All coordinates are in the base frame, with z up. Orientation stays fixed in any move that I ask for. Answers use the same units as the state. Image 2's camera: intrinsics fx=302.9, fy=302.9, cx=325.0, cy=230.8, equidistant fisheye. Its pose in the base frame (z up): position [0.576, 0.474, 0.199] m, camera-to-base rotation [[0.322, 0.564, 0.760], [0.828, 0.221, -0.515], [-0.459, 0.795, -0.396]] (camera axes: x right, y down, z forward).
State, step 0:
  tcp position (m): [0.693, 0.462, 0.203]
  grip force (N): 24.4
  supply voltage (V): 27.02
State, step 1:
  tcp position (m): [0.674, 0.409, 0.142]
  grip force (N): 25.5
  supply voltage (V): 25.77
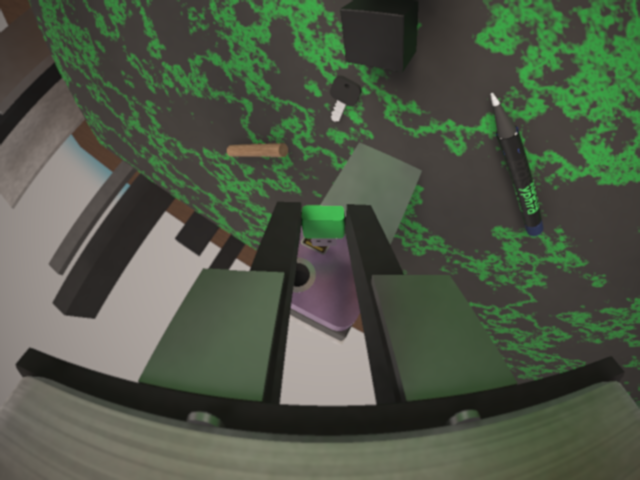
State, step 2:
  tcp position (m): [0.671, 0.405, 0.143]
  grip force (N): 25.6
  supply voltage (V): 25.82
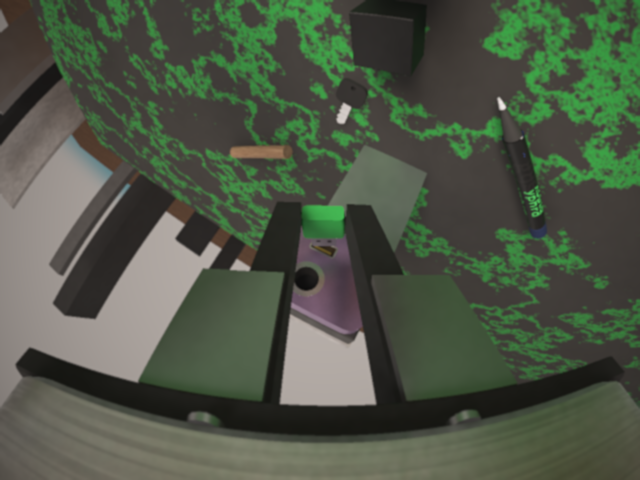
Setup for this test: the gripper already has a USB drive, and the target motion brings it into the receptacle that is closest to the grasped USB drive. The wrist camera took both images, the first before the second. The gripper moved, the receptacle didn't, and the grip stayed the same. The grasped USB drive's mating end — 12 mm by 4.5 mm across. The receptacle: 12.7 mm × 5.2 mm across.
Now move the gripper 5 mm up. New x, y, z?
[0.671, 0.405, 0.148]

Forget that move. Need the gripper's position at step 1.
[0.674, 0.409, 0.142]

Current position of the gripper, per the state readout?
[0.671, 0.405, 0.143]

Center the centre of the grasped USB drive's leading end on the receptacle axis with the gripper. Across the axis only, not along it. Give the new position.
[0.671, 0.405, 0.143]
